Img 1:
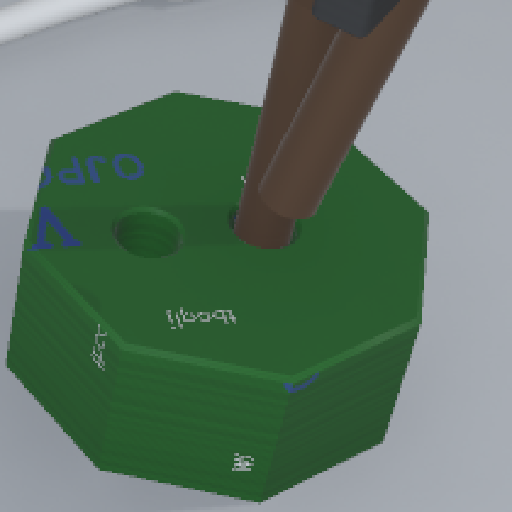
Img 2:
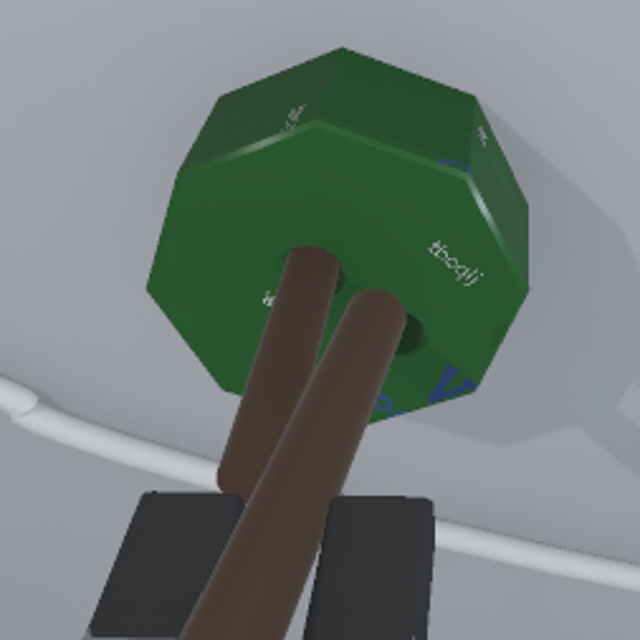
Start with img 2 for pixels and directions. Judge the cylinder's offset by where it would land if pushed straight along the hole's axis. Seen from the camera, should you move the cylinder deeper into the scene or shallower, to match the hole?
Deeper

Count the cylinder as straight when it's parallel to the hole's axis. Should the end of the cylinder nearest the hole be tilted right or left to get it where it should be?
left

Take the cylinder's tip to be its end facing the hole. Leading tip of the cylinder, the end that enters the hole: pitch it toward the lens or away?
Toward the lens

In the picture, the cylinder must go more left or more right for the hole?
More right

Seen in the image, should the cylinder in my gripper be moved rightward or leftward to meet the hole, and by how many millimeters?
Rightward, 3 mm

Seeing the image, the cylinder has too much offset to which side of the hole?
The left
